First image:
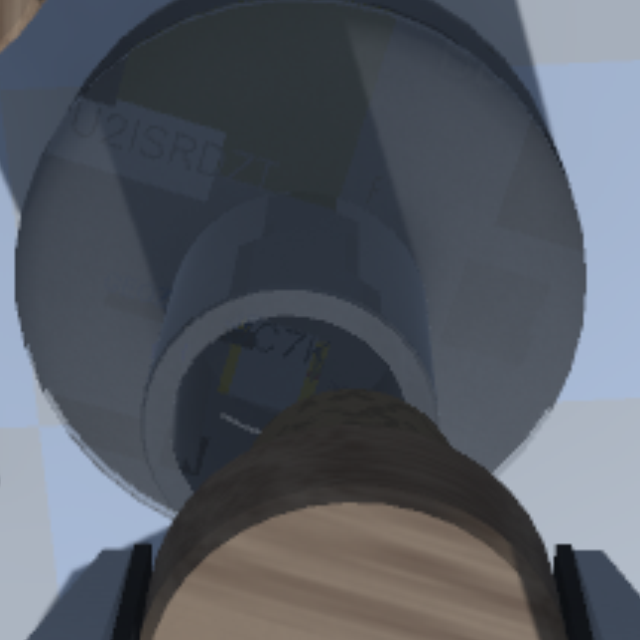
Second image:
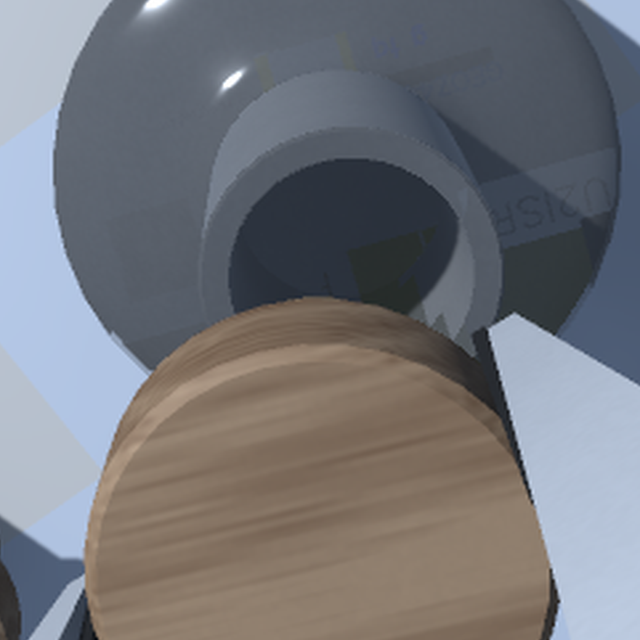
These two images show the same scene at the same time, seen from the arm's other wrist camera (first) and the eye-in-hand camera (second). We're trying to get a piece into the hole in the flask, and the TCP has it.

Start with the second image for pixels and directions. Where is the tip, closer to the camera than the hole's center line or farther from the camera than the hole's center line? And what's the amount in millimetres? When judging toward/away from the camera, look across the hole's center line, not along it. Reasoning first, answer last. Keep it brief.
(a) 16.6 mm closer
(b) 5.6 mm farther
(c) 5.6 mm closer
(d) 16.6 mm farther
The second image: tip at (317, 407), hole at (351, 277)
The first image: tip at (351, 491), hole at (289, 429)
Let g be the gap along the axis, d the offset away from the second image's camera, and s the offset to the right in the second image
s ≈ -4.7 mm
In the second image it looks 11.5 mm out along the axis: 0.27 g + 0.96 d + 0.04 s = 11.5
In the first image it looks 5.4 mm out along the axis: 0.37 g - 0.86 d - 0.34 s = 5.4
Solving: g = 23.3 mm, d = 5.6 mm
Answer: b
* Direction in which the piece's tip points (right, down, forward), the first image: [-0.03, -0.39, 0.92]
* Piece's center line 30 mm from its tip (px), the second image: (320, 533)
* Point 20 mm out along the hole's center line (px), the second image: (360, 334)
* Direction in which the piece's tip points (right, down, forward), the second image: [0.06, -0.21, 0.98]
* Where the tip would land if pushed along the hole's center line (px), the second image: (312, 332)
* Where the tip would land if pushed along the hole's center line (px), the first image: (351, 405)
